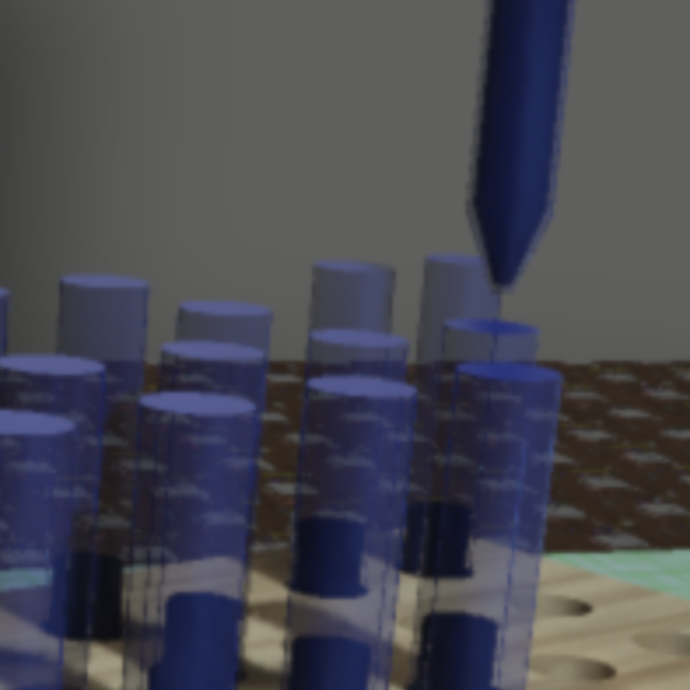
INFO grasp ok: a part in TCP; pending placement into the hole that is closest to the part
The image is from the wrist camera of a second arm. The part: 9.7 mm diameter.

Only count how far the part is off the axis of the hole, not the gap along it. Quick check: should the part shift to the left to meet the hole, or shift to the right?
It should shift to the left.
